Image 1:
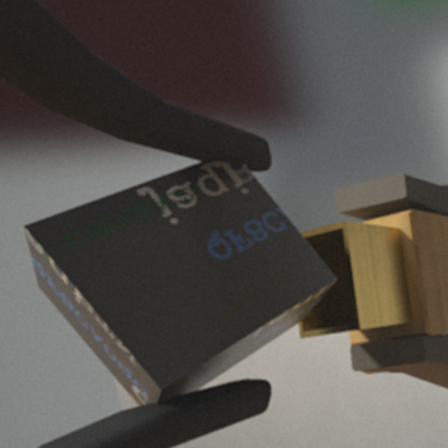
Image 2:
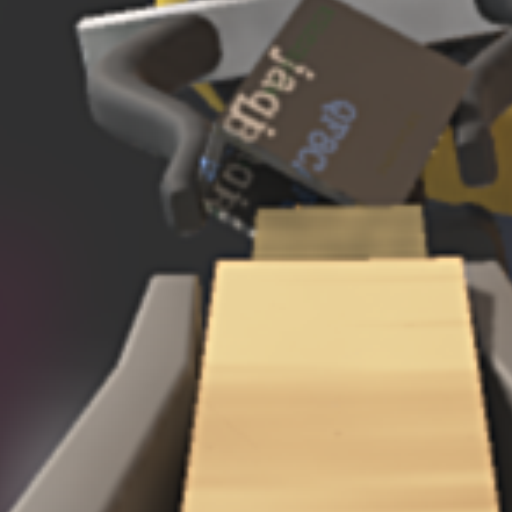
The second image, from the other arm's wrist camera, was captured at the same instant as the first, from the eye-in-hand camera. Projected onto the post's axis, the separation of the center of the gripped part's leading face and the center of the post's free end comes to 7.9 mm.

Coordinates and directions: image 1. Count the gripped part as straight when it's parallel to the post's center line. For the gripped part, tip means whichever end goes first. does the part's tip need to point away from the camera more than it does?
yes

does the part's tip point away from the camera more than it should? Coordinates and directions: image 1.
no

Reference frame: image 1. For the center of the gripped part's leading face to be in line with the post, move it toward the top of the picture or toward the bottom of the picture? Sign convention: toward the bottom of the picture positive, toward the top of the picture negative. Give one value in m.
0.0055

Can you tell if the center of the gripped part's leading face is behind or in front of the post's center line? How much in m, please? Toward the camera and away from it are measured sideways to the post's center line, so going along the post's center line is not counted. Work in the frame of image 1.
0.0020 m behind

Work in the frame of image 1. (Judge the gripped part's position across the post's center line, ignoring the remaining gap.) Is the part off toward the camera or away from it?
away

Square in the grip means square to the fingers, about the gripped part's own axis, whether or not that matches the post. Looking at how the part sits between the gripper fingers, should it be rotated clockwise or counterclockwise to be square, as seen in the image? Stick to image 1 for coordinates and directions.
Clockwise

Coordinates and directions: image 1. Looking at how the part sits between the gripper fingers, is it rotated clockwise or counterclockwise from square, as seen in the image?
Counterclockwise

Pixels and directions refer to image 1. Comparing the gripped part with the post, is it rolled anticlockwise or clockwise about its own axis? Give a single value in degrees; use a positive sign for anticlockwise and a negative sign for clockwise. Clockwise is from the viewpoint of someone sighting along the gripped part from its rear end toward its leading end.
21

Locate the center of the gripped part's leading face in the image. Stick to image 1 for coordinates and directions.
(272, 241)

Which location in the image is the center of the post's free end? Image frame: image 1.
(322, 280)

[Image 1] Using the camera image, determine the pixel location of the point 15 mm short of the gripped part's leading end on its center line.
(166, 296)

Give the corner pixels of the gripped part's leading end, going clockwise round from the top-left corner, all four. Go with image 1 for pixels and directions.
(234, 149), (338, 278), (304, 319), (215, 210)

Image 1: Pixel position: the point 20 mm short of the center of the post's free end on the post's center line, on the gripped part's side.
(203, 282)

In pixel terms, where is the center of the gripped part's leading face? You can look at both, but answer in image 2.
(285, 211)

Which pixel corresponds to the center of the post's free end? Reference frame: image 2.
(340, 256)

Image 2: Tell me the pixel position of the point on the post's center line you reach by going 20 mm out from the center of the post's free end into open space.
(339, 165)

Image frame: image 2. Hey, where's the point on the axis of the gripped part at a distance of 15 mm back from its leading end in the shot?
(345, 117)

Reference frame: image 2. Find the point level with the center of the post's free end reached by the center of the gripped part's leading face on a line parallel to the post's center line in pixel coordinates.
(283, 249)

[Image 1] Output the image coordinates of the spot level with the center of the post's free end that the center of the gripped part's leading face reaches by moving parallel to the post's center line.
(313, 244)
